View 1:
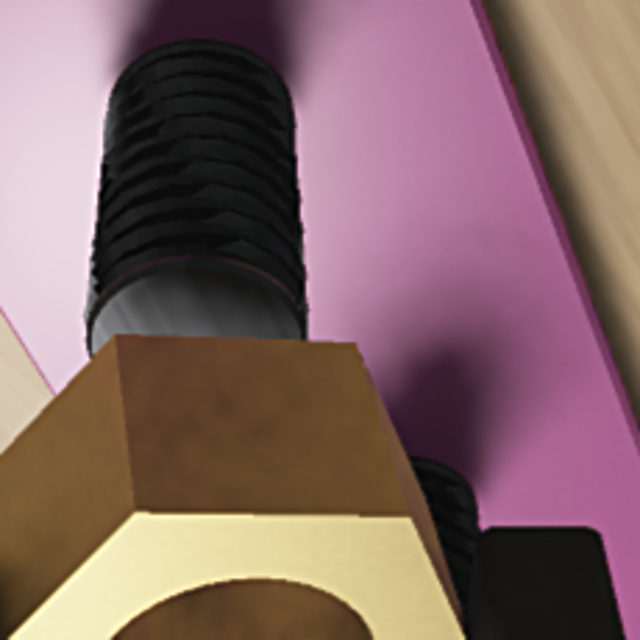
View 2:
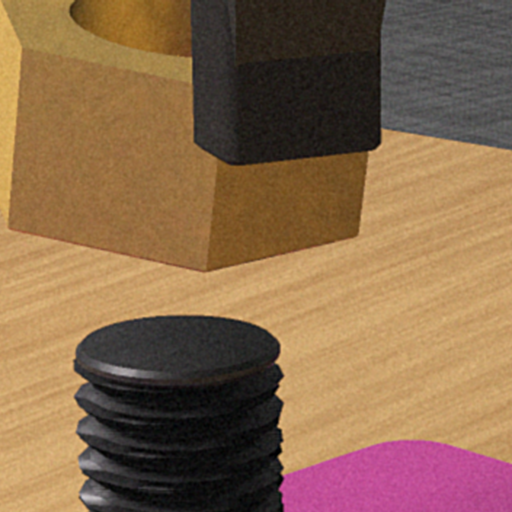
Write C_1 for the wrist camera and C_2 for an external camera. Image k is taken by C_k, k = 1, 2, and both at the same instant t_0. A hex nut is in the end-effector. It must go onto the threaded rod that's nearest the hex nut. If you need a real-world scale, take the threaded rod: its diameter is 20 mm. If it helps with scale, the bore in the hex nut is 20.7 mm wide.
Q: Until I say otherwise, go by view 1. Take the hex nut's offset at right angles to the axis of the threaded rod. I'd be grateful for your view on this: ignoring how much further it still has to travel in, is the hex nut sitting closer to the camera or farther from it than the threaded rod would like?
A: farther
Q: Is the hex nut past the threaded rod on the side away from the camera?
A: Yes
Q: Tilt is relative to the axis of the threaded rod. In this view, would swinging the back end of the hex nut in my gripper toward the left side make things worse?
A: No
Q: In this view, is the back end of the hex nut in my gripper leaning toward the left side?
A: No
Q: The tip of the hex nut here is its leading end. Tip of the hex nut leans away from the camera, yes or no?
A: Yes
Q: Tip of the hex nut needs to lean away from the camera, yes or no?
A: No
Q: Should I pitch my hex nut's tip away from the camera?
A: No.
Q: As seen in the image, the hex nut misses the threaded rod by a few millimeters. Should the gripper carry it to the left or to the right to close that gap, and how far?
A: To the left, 0.6 mm
